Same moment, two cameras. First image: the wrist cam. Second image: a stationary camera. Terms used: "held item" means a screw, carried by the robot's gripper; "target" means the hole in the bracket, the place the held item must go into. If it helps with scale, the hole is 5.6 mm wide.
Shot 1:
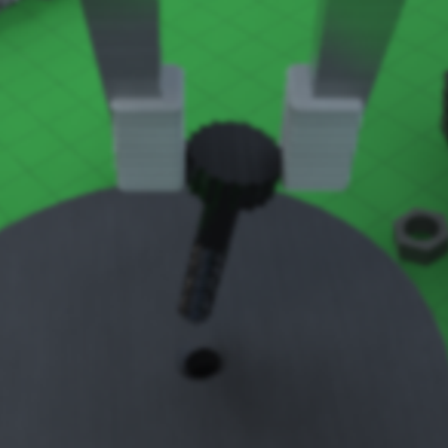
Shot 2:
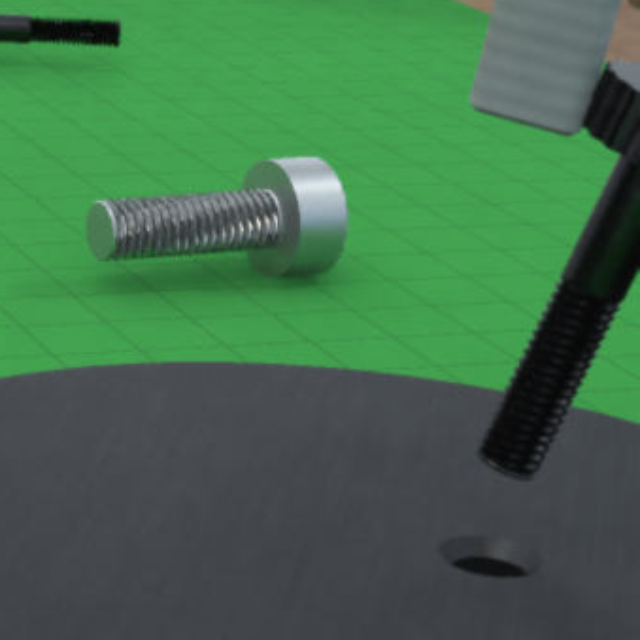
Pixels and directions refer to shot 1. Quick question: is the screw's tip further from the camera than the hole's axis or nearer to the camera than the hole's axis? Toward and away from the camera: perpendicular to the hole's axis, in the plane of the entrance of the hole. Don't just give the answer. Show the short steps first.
Shot 1: leading end at [194, 311], hole at [201, 358]
Shot 2: leading end at [504, 464], hole at [490, 556]
Let g be the gap along the axis, d the offset away from shot 1's camera, and s the offset to the right in shot 1
s ≈ 0.6 mm
In shot 1 it looks 6.7 mm out along the axis: 0.59 g + 0.8 d = 6.7
In shot 2 it looks 6.9 mm out along the axis: 0.93 g + 0.36 d + 0.03 s = 6.9
Solving: g = 5.8 mm, d = 4.1 mm
Final answer: further
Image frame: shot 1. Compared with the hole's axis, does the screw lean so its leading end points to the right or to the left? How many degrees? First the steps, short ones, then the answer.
Leading end at [194, 311]
30 mm back along its center line: [235, 155]
If it were straight, that would be at [156, 158]
The difference has a component of 76.9 px to the right
At about 8.27 px/mm, that's 76.9 / 8.27 = 9.3 mm
Its rear end leans asin(9.3 / 30) = 18° that way, so its leading end points to the left
Final answer: left, 18°
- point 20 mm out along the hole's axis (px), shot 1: [178, 269]
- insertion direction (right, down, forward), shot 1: [0.15, 0.67, 0.72]
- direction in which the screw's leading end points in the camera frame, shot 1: [-0.16, 0.69, 0.71]
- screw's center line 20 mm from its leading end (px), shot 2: [620, 229]
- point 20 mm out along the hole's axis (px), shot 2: [520, 297]
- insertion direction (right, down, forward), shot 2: [-0.04, 0.96, 0.26]
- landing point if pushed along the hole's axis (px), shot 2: [496, 536]
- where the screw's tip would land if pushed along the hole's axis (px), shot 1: [200, 335]
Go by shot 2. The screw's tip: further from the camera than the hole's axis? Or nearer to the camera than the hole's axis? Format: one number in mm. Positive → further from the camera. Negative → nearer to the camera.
+4.1
